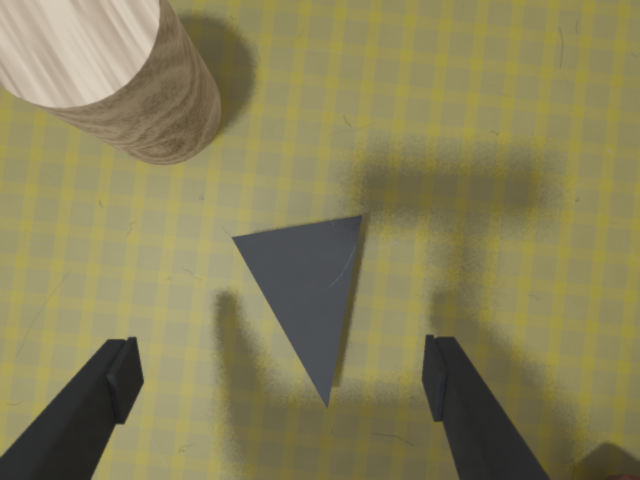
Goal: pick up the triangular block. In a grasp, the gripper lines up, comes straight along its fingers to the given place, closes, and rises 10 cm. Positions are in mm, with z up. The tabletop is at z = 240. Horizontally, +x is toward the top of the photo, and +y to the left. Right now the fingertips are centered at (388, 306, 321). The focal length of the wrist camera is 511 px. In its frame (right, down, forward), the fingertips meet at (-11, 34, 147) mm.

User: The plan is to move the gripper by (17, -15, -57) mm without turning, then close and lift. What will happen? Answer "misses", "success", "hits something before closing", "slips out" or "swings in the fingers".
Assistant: success

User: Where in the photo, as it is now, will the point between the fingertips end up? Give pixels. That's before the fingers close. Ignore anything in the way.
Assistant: (328, 286)

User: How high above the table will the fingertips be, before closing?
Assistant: 25 mm

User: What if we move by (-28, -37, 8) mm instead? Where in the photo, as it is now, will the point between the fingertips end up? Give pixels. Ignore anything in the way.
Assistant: (417, 468)

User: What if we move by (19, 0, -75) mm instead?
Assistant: (294, 278)

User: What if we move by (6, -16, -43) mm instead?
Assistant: (334, 319)

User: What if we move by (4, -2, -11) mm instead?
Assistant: (289, 338)
